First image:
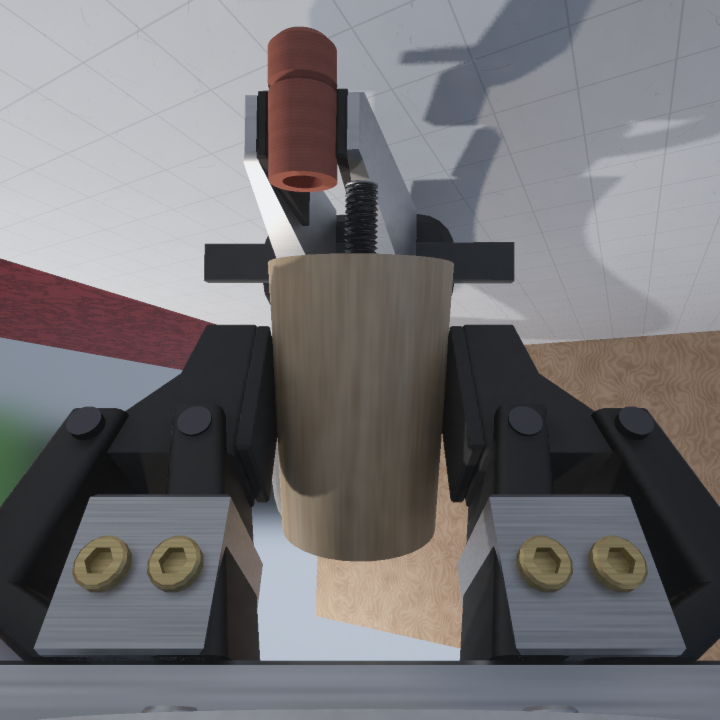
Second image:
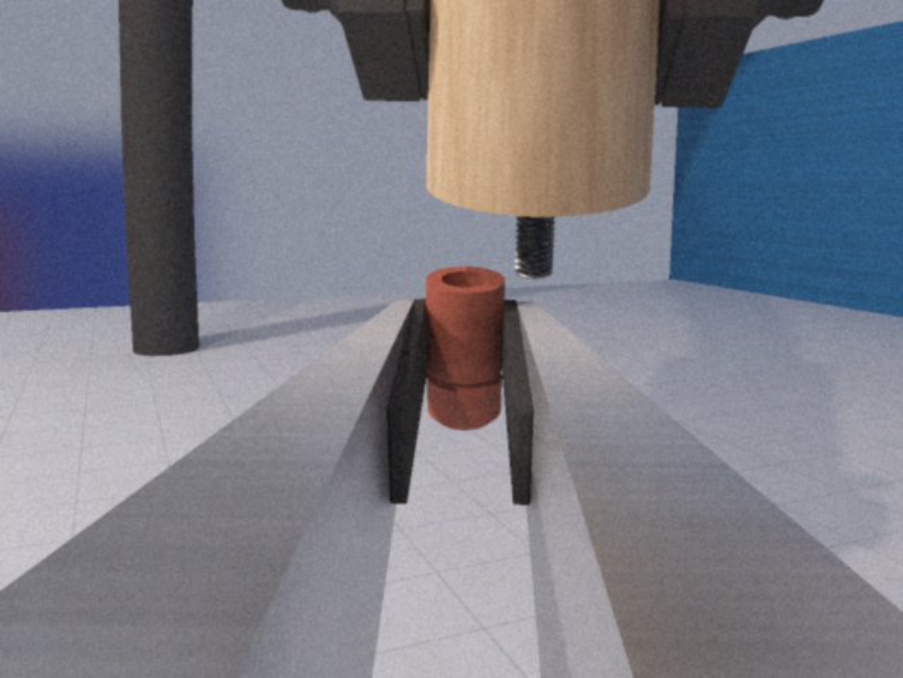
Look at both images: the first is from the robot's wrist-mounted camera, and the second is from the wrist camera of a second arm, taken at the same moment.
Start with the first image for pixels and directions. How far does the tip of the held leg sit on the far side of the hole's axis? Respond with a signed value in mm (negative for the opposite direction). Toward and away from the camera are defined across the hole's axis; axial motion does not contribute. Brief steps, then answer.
The first image: leading end at (361, 184), hole at (303, 182)
The second image: leading end at (533, 272), hole at (465, 279)
Let g be the gap along the axis, d the offset away from the first image's camera, and s the offset to the right in the first image
s ≈ 10.3 mm
In the first image it looks 0.0 mm out along the axis: 0.96 g + 0.29 d - 0.02 s = 0.0
In the second image it looks 1.0 mm out along the axis: 0.94 g - 0.33 d - 0.05 s = 1.0
Solving: g = 0.9 mm, d = -2.1 mm
Answer: -2.1

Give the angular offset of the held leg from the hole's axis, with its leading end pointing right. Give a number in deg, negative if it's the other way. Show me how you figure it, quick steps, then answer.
Leading end at (361, 184)
50 mm back along its center line: (359, 463)
If it were straight, that would be at (361, 465)
The difference has a component of 1.8 px left
At about 5.47 px/mm, that's 1.8 / 5.47 = 0.3 mm
Its tail end leans asin(0.3 / 50) = 0° that way
Answer: 0

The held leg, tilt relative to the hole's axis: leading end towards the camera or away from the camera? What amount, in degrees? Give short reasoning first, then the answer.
If it were straight, the held leg would be seen about 73° from end-on
It's seen about 75° from end-on
Its tail end leans 75 - 73 = 2° away from the camera, so its leading end points towards the camera
Answer: towards, 2 degrees
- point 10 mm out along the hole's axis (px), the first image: (303, 238)
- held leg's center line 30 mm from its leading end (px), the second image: (541, 69)
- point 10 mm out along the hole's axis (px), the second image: (466, 215)
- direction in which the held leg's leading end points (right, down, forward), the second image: [0.00, 0.91, 0.43]
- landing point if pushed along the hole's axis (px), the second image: (533, 278)
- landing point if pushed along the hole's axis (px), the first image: (361, 179)

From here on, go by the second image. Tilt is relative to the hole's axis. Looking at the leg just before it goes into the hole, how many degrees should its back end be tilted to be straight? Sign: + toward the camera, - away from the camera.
-2°

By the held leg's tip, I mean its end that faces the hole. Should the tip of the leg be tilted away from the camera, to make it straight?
No
